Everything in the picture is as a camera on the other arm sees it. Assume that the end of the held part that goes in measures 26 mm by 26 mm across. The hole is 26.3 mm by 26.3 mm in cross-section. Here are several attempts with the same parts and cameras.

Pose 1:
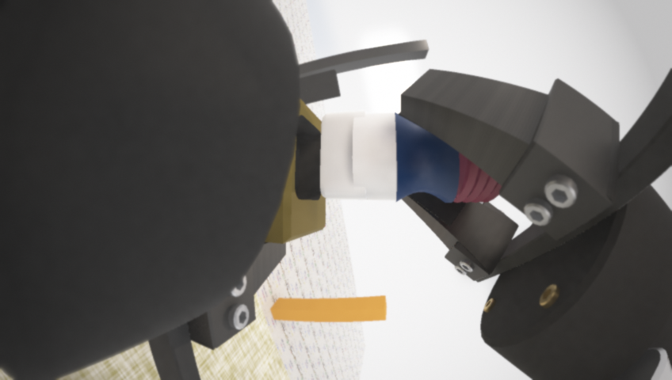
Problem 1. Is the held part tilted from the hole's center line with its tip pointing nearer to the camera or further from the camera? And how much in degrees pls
0°
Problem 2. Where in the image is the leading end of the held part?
(331, 159)
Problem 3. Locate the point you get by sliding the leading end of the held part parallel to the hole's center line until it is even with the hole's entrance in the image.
(310, 160)
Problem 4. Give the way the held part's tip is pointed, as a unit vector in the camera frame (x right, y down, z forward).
[-0.97, 0.00, 0.23]
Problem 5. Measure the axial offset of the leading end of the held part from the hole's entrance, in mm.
7.2 mm

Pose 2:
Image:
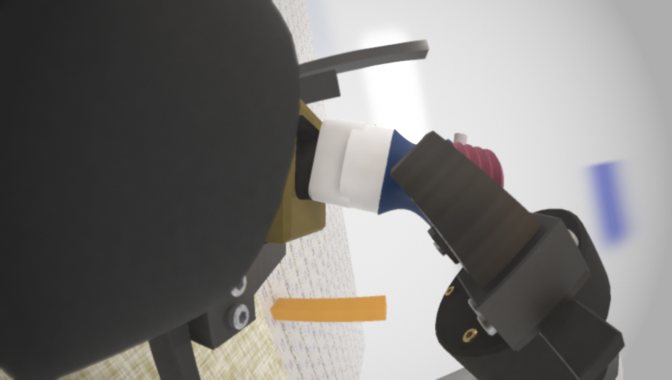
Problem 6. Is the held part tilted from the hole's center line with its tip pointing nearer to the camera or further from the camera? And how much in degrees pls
Further, 2°
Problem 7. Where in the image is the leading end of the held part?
(326, 160)
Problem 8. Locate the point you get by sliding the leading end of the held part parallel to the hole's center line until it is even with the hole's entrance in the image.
(312, 161)
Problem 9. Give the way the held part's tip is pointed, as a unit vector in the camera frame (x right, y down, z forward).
[-0.95, -0.20, 0.24]
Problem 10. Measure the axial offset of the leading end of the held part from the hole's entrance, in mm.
4.9 mm

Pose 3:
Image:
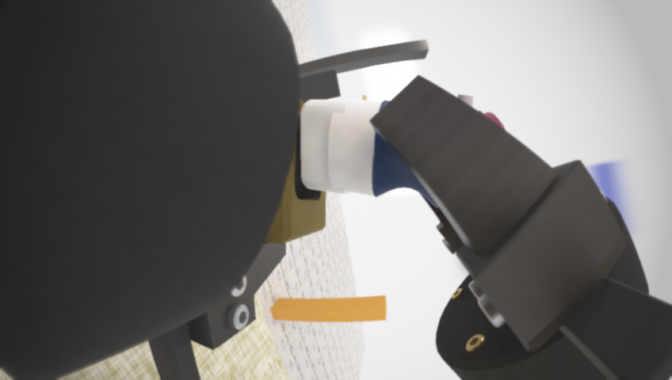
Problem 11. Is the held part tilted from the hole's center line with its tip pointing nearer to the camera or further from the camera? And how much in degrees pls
Further, 8°
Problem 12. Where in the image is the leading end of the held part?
(319, 140)
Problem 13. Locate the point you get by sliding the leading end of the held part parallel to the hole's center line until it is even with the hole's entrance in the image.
(306, 141)
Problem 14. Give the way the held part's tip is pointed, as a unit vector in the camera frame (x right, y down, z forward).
[-0.93, -0.15, 0.33]
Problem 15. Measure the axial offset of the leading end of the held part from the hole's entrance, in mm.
4.3 mm

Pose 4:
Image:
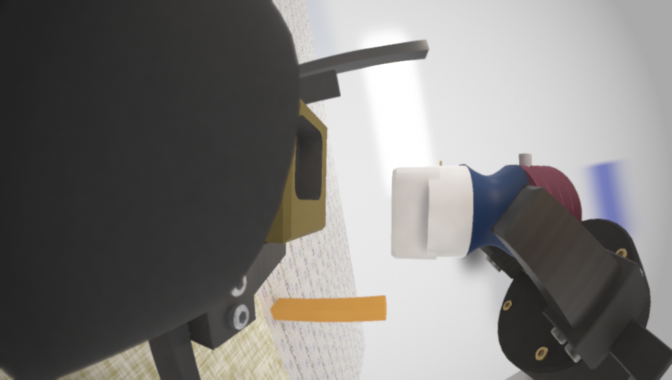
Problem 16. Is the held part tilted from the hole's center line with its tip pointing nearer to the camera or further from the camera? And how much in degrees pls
Further, 5°
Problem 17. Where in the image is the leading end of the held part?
(395, 208)
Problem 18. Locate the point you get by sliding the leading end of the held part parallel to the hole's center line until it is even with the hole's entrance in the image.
(309, 207)
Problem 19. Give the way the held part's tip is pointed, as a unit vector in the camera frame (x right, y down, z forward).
[-0.95, 0.00, 0.32]
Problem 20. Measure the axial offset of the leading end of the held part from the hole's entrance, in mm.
28.0 mm

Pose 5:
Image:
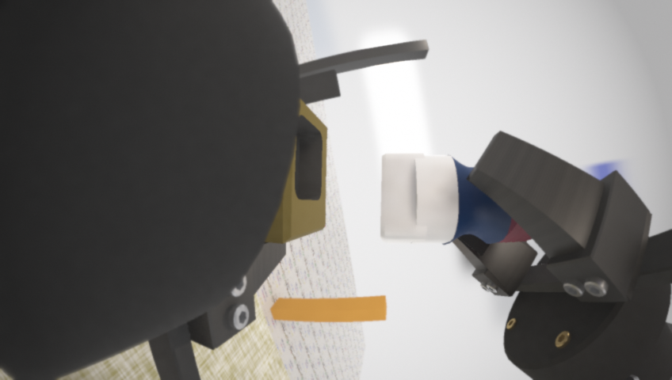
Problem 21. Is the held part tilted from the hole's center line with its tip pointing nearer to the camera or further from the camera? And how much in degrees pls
0°
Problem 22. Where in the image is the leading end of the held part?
(382, 201)
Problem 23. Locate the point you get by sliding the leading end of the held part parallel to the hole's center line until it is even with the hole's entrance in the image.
(312, 200)
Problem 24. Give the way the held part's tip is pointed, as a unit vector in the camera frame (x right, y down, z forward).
[-0.97, 0.00, 0.23]
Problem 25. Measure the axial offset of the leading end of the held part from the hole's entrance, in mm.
23.9 mm
